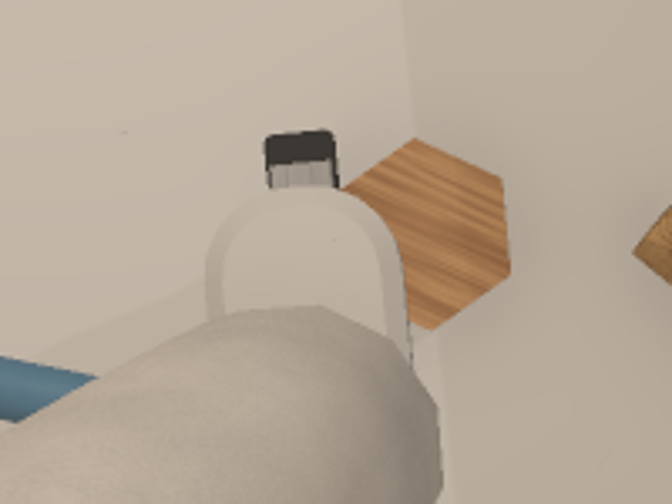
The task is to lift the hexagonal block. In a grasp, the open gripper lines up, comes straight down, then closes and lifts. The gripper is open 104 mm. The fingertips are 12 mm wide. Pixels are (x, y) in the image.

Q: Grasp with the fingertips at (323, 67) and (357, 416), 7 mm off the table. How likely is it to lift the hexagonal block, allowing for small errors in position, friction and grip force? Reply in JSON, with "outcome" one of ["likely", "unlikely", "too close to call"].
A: {"outcome": "too close to call"}
